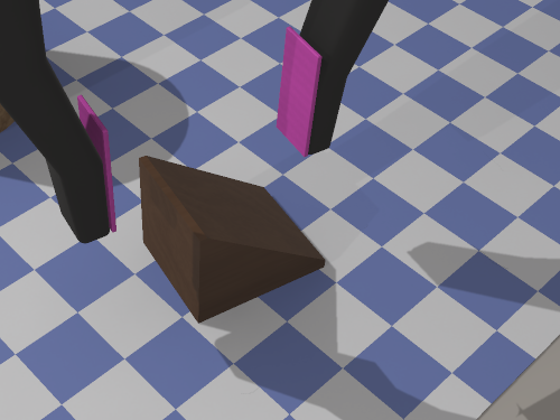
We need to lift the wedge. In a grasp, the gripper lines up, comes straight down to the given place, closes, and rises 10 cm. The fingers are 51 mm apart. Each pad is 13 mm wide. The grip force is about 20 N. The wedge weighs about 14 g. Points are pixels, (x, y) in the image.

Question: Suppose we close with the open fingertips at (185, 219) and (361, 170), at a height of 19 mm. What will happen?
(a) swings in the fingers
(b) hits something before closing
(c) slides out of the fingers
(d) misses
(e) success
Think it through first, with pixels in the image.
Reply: Way in: a finger hits the wedge at (181, 204).
Answer: b
